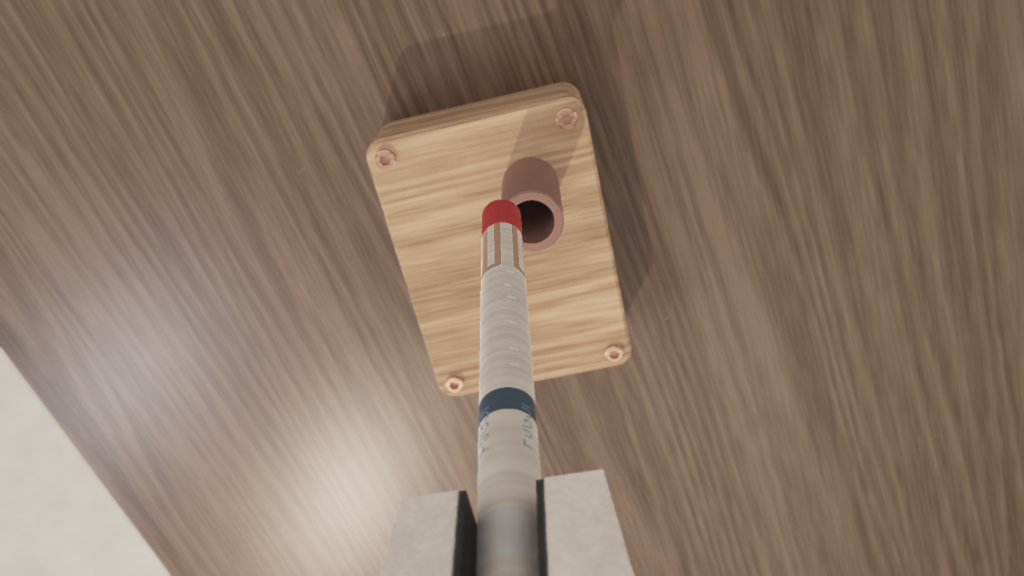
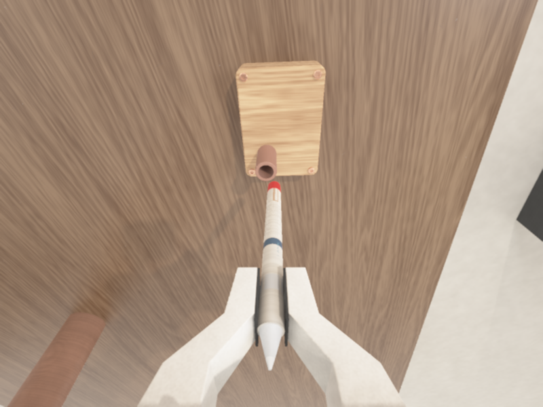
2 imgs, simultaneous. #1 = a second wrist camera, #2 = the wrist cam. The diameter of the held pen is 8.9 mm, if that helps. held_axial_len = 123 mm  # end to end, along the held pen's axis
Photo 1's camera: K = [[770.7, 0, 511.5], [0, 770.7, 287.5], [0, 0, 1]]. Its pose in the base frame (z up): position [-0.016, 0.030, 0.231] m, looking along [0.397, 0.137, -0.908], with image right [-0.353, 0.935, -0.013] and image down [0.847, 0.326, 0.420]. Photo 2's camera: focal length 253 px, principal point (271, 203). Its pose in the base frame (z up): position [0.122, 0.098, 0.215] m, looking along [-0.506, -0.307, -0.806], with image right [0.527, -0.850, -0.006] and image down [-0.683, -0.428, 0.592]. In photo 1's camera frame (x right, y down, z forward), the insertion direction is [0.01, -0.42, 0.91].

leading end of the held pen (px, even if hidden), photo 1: (501, 214)
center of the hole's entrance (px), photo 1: (531, 222)
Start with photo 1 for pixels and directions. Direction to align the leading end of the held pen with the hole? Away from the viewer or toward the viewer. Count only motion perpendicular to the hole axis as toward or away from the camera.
away
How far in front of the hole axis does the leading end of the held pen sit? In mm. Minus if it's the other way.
5.0
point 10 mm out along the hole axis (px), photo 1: (532, 236)
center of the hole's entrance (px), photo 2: (266, 171)
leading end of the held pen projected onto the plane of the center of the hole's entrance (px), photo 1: (502, 201)
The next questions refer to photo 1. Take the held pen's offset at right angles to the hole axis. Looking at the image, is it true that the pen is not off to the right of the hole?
Yes
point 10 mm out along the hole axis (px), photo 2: (265, 179)
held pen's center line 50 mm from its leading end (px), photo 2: (273, 225)
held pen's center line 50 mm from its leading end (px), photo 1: (505, 344)
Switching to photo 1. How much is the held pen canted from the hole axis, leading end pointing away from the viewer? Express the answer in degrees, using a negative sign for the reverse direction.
-7
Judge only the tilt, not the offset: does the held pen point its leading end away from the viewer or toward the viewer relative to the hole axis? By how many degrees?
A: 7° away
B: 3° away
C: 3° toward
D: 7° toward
D
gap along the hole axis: 9.4 mm
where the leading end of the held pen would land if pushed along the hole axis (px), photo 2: (274, 179)
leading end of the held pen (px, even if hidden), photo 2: (274, 186)
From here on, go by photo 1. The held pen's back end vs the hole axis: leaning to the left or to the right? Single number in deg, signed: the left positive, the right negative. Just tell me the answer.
-2
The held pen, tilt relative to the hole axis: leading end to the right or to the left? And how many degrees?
left, 2°
